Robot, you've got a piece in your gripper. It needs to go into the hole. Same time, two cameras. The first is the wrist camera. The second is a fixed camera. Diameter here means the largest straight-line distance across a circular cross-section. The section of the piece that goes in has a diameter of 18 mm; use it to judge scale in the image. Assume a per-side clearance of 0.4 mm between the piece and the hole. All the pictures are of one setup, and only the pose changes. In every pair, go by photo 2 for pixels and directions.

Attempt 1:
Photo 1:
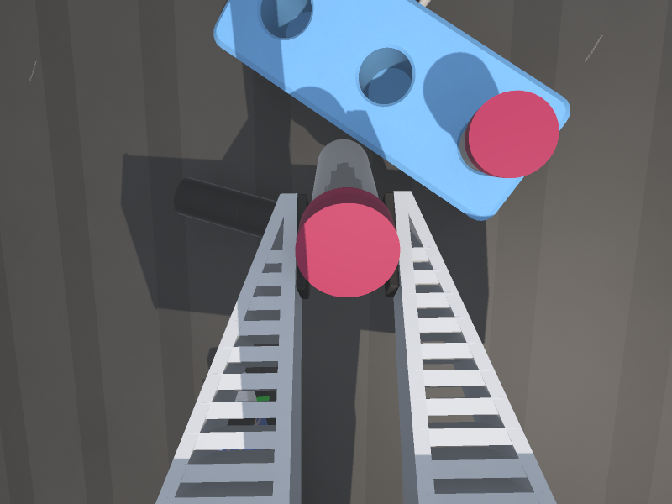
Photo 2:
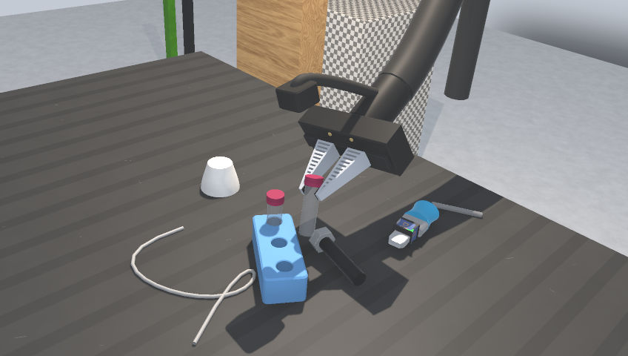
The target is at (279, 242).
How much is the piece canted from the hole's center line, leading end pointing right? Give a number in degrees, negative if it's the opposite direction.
-4
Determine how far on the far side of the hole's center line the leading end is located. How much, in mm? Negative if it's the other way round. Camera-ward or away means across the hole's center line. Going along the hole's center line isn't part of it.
11.7
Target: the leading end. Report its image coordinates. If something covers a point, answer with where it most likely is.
(306, 234)
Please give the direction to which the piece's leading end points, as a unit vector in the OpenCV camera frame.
[-0.14, 0.97, 0.21]

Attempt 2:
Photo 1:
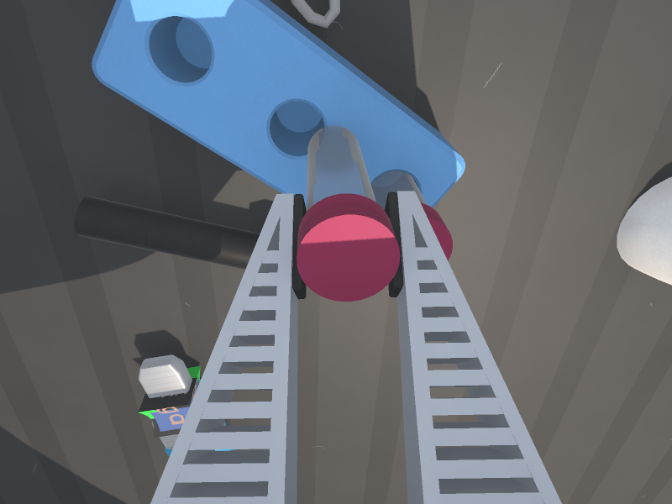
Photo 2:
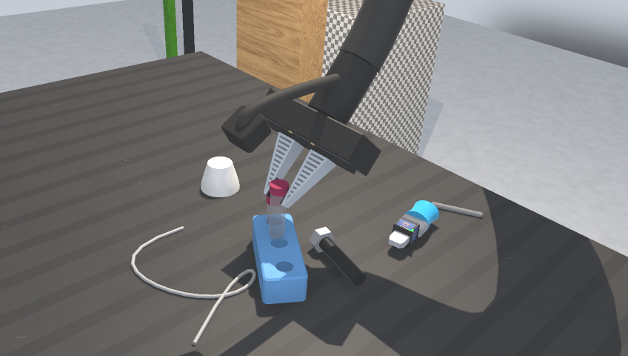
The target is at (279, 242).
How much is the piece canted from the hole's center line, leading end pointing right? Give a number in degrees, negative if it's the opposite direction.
0
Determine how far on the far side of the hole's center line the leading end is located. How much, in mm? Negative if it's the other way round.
13.7
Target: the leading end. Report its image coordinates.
(276, 234)
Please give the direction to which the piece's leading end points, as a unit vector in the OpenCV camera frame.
[-0.08, 0.86, 0.50]

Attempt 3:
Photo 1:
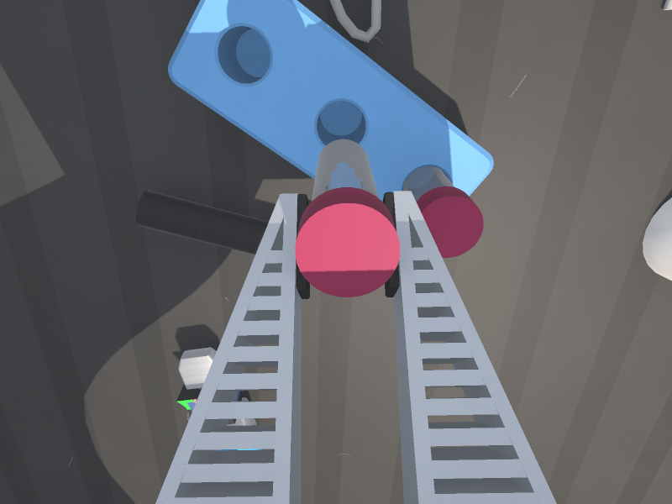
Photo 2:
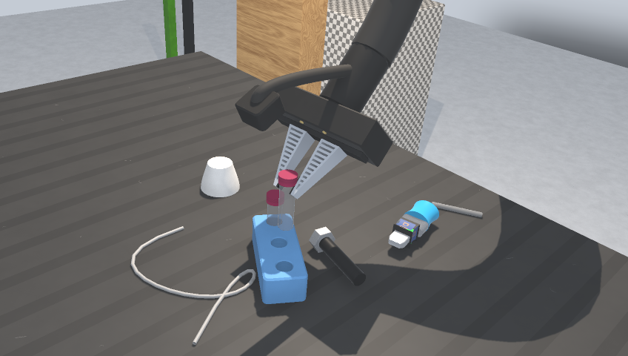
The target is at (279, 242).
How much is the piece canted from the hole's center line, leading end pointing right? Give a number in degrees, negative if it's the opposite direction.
0
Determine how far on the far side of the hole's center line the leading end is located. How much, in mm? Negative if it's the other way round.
7.4
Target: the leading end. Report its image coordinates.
(285, 226)
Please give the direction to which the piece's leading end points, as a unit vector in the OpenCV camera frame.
[-0.07, 0.86, 0.51]

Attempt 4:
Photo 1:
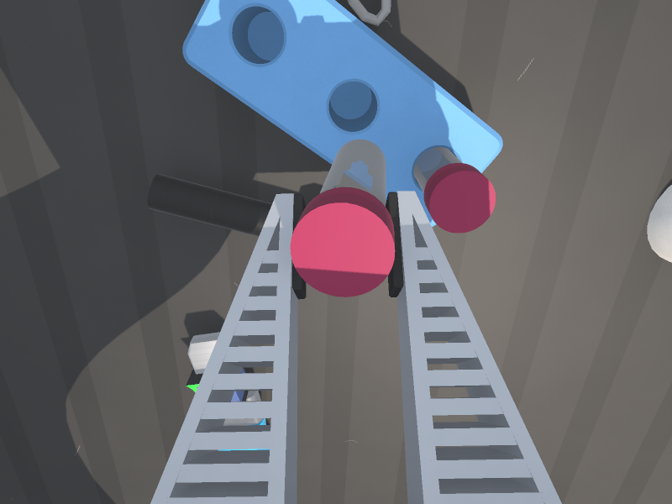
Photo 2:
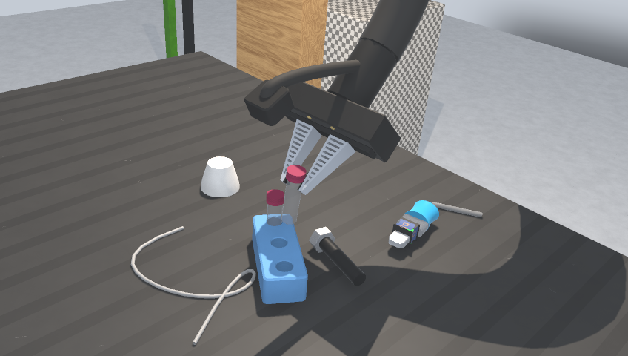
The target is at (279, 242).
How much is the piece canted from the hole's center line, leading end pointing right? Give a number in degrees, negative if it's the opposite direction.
-4
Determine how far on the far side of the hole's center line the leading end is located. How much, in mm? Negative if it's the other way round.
12.9
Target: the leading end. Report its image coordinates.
(288, 220)
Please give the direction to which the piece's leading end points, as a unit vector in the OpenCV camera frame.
[-0.14, 0.81, 0.56]

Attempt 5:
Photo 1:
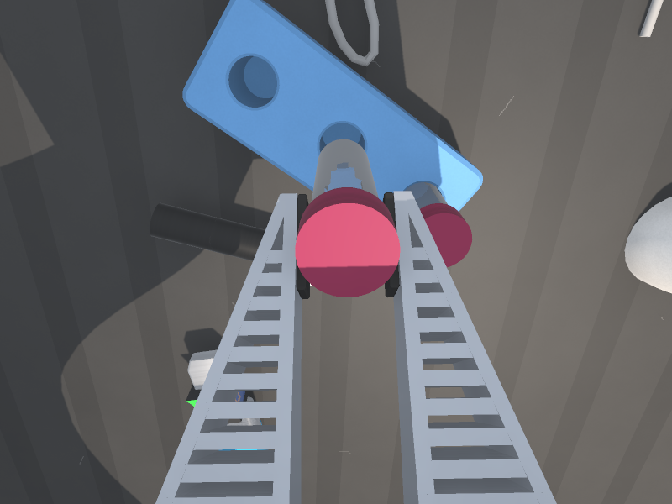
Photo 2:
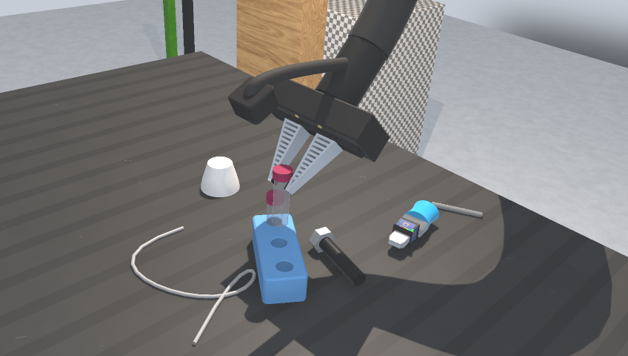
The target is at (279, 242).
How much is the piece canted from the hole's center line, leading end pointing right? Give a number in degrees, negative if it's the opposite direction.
0
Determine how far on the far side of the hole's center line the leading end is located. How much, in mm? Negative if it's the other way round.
0.0
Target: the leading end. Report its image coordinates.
(280, 222)
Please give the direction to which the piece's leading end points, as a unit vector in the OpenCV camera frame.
[-0.07, 0.86, 0.51]

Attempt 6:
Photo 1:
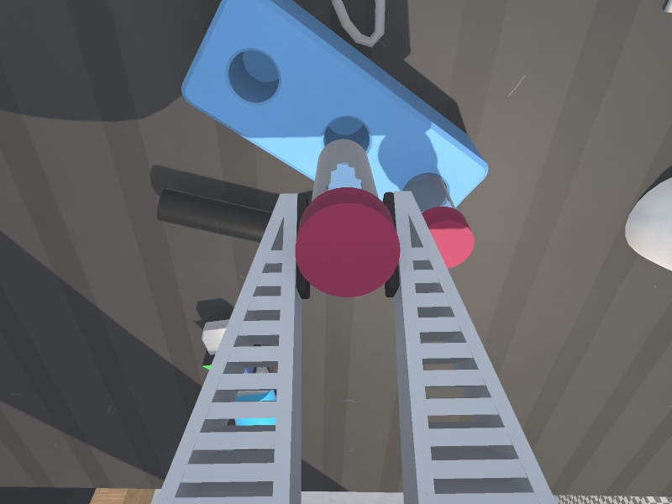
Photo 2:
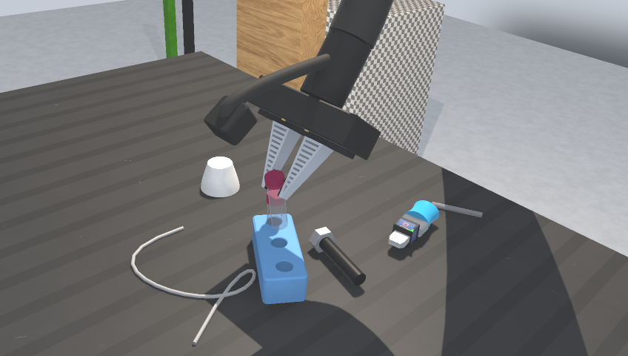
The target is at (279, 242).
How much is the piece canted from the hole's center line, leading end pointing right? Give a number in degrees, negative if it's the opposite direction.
7
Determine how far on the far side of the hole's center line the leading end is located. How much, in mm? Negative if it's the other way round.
-2.5
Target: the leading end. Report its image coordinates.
(279, 225)
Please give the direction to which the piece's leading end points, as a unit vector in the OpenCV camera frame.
[0.05, 0.79, 0.61]
